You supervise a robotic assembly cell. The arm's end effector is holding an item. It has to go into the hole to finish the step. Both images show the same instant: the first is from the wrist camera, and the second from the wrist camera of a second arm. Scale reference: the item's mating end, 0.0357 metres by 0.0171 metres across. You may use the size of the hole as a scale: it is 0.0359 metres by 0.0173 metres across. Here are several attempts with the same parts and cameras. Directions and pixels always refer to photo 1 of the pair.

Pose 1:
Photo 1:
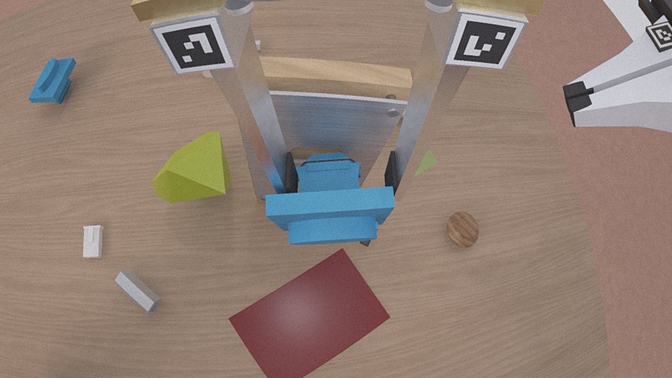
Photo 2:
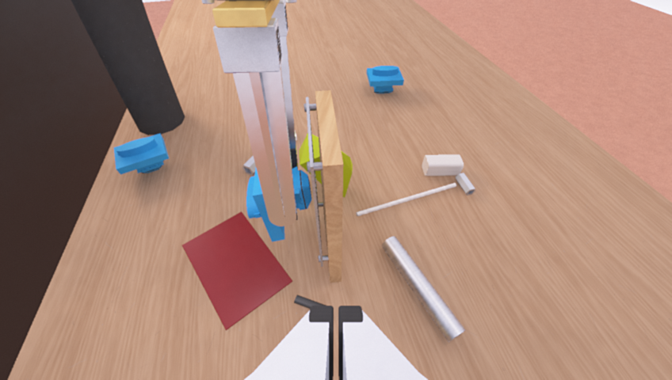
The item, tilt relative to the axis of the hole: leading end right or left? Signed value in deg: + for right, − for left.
-3

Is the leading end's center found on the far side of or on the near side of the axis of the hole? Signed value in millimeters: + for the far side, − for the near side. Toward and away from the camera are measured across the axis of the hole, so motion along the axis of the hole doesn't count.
-4.6

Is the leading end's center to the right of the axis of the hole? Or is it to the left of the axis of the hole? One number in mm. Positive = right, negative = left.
6.5

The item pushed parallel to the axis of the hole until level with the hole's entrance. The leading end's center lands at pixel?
[327, 152]

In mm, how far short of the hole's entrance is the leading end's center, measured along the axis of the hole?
3.0 mm

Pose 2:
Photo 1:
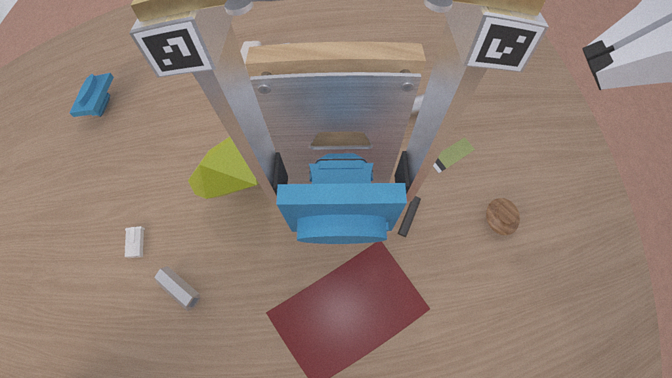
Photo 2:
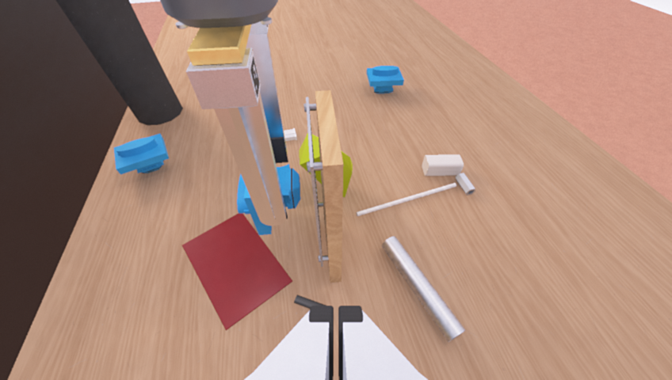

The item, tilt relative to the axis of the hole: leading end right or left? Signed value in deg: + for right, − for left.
0

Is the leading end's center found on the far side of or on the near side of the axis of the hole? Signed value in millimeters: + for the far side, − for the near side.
0.0

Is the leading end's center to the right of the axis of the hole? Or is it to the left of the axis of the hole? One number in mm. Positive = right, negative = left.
0.0

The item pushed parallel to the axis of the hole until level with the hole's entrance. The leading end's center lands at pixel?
[340, 140]

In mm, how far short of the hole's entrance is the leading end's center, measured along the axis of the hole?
11.2 mm

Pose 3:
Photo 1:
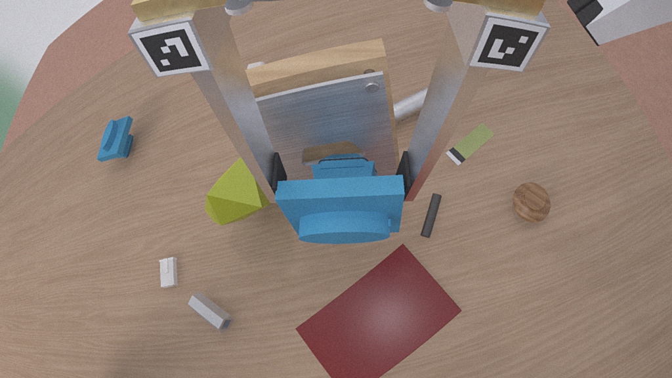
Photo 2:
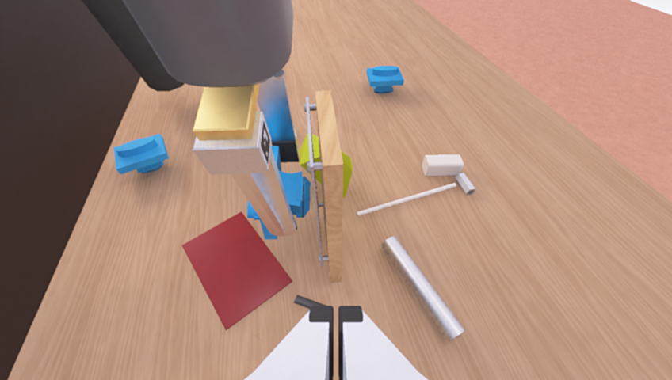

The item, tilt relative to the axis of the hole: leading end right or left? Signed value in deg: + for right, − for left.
4

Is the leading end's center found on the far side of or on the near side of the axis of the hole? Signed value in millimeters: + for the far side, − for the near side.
3.0

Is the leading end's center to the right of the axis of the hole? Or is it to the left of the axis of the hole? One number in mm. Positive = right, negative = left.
7.5

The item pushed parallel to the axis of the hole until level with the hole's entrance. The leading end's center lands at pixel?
[343, 154]

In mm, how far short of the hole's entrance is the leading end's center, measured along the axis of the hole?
3.3 mm
